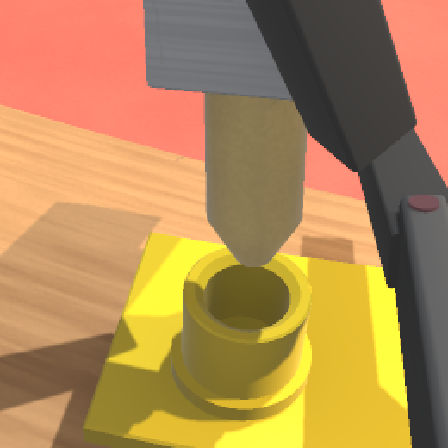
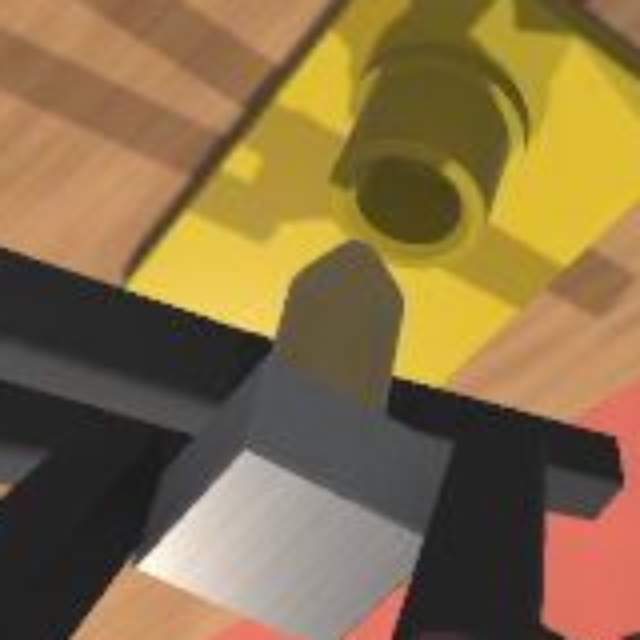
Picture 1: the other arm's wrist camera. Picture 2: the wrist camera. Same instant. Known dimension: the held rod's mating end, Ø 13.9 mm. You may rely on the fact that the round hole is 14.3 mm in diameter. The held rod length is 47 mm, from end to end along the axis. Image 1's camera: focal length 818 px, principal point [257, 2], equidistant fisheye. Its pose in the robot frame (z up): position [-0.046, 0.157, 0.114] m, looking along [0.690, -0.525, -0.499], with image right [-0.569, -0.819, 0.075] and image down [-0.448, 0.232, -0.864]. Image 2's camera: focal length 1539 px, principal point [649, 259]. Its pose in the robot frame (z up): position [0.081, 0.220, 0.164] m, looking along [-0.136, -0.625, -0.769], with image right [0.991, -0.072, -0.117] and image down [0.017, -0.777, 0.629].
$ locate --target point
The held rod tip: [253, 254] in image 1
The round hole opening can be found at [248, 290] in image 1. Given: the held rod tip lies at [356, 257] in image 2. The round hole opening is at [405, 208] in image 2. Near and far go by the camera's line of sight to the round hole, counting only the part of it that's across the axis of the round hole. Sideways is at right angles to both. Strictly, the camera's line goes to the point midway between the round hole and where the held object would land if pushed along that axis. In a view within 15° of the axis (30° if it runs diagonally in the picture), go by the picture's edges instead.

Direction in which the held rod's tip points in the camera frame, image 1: [-0.02, 0.91, 0.41]
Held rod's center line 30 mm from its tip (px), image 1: [257, 82]
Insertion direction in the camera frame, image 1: [-0.08, 0.86, 0.50]
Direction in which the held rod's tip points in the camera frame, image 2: [0.00, -0.64, 0.77]

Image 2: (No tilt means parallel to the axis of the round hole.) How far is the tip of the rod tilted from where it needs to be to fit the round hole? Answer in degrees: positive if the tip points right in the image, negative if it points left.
-6°

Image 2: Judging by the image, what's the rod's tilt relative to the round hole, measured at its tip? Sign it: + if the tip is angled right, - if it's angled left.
-6°
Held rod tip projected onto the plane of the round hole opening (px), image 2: [382, 196]
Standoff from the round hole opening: 13 mm
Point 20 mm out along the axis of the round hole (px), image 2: [366, 308]
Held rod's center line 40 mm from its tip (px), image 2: [300, 502]

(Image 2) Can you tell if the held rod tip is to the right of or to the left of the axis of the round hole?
Left

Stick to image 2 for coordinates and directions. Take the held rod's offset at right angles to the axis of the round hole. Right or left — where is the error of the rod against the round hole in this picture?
Left
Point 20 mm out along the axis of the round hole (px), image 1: [257, 204]
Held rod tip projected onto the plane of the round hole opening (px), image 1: [247, 306]

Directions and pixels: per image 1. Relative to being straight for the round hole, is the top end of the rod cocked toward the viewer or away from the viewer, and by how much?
Away from the viewer, 6°
